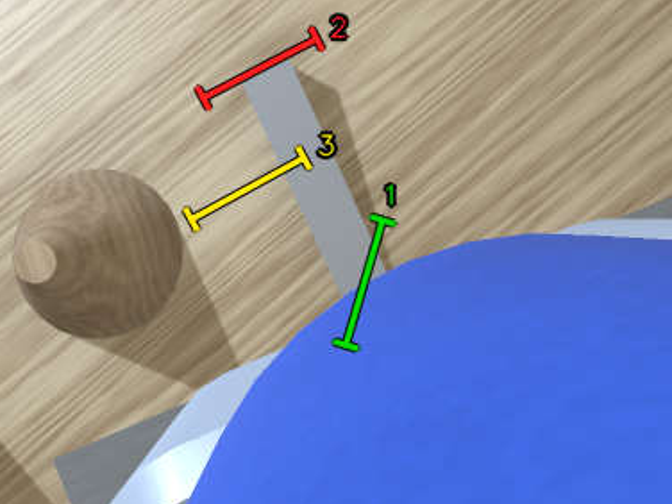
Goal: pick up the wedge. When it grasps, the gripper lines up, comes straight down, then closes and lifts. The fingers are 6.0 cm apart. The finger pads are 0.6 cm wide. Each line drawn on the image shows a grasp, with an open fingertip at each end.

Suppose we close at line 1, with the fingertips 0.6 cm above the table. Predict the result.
A finger catches its edge, and pushes it aside.
